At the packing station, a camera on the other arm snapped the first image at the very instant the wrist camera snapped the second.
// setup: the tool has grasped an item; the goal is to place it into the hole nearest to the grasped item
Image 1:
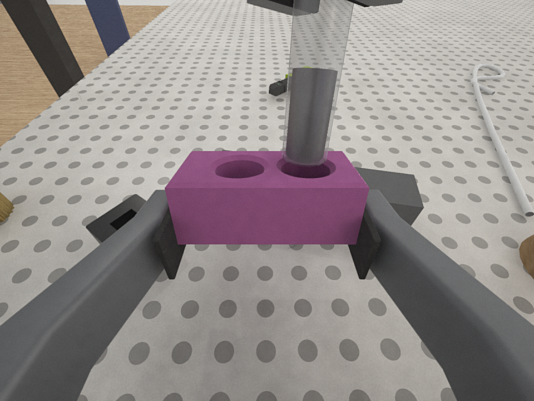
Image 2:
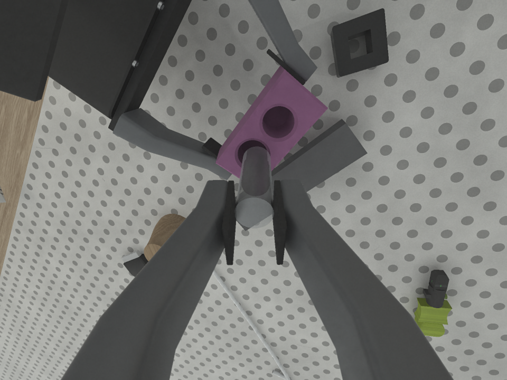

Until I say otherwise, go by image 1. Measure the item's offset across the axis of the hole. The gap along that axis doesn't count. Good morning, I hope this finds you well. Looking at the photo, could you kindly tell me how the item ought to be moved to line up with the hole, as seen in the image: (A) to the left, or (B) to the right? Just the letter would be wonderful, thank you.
B
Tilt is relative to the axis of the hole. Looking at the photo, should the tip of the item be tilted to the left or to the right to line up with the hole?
To the right.
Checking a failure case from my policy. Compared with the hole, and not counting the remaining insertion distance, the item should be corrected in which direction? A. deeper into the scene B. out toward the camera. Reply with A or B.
B
